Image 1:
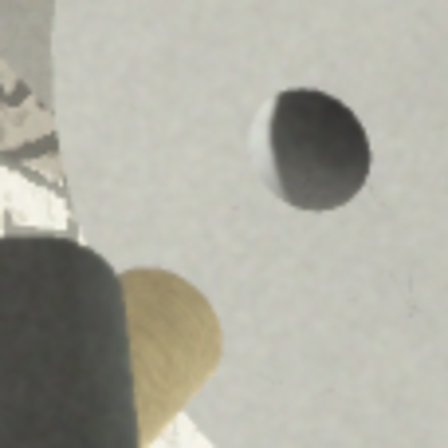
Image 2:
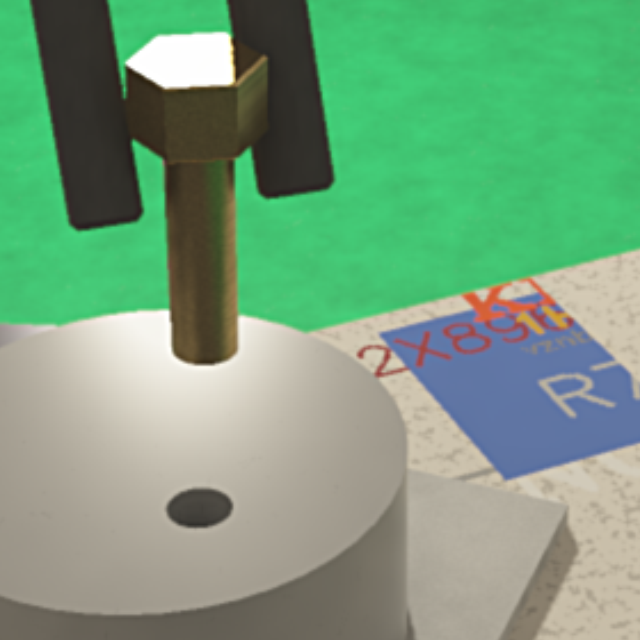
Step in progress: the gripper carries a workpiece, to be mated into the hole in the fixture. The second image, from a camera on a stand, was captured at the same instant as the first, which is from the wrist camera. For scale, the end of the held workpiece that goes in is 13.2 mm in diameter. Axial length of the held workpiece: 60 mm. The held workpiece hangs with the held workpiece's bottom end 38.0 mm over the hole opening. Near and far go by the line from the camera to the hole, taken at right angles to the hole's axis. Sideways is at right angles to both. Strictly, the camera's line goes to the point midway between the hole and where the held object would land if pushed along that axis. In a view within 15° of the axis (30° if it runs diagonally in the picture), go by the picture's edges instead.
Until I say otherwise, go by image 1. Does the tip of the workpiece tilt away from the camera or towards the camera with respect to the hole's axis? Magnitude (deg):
Towards, 1.4°

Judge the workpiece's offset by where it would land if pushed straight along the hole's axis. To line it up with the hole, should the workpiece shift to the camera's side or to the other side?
the camera's side

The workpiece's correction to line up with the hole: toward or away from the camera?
Toward

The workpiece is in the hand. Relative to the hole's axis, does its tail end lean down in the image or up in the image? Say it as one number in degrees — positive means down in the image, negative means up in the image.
1.0

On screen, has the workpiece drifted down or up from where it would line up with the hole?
Down
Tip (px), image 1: x=158, y=330
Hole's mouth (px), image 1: x=309, y=150
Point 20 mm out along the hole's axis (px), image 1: x=235, y=223
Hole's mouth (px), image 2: x=199, y=507
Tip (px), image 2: x=205, y=347
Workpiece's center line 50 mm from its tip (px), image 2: x=197, y=109
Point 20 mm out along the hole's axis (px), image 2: x=193, y=427
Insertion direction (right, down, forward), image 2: [0.05, 0.82, 0.57]
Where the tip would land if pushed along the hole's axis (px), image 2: x=215, y=504
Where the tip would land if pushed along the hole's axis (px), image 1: x=306, y=180
